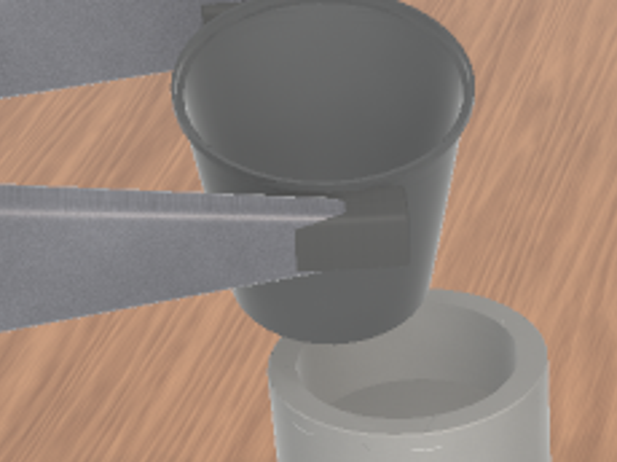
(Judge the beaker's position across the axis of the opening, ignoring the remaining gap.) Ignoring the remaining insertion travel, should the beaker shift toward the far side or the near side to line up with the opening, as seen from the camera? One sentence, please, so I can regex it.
It should shift toward the near side.
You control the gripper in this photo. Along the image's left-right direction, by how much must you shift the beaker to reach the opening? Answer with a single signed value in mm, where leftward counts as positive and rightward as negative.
-16 mm
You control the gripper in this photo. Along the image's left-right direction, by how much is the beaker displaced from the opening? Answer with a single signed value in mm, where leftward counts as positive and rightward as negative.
+16 mm
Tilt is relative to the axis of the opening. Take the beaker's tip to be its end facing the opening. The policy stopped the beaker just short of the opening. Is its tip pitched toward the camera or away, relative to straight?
Its tip is pitched away from the camera.
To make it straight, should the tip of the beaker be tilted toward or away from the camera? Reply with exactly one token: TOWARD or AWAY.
TOWARD
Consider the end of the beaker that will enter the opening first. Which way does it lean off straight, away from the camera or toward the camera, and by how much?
Away from the camera, 13.5°
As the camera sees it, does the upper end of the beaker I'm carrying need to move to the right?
No
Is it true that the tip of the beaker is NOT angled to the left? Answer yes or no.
no
